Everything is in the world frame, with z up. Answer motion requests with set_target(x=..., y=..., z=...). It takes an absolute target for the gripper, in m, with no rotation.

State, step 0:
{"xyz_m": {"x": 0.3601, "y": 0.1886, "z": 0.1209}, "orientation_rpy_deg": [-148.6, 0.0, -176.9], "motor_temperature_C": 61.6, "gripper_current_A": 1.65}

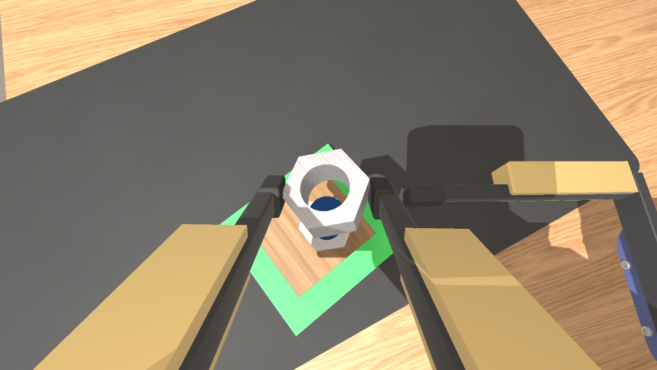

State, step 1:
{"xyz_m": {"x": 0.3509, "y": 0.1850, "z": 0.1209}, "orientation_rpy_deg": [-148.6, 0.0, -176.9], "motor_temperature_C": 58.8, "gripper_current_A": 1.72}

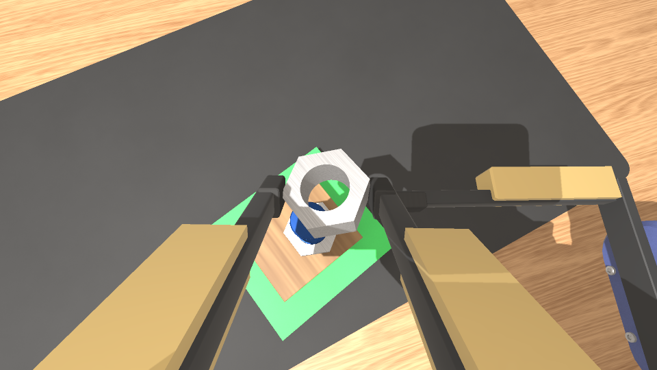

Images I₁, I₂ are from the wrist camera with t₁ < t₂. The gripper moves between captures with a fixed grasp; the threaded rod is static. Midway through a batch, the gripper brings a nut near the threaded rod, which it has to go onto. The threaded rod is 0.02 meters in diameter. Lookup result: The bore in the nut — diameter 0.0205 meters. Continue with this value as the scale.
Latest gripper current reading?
1.72 A

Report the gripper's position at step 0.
{"x": 0.3601, "y": 0.1886, "z": 0.1209}

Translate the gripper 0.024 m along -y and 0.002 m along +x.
set_target(x=0.3529, y=0.1610, z=0.1209)
